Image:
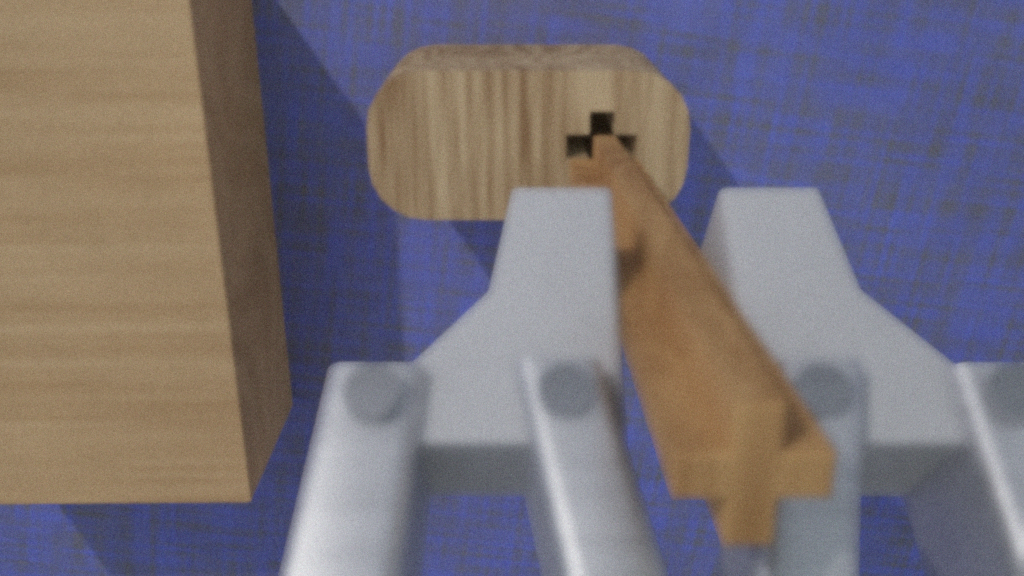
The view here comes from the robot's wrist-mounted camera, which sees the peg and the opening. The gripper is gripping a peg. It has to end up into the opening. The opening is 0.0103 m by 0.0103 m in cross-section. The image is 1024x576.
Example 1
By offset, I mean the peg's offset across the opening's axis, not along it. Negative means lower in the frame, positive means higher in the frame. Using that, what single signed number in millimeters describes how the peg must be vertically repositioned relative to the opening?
+2.7 mm
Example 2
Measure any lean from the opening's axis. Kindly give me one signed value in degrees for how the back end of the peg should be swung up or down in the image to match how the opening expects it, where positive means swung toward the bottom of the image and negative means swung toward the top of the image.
+2°
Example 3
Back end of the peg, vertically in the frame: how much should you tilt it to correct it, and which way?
2°, down
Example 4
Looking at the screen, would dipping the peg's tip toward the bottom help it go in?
No
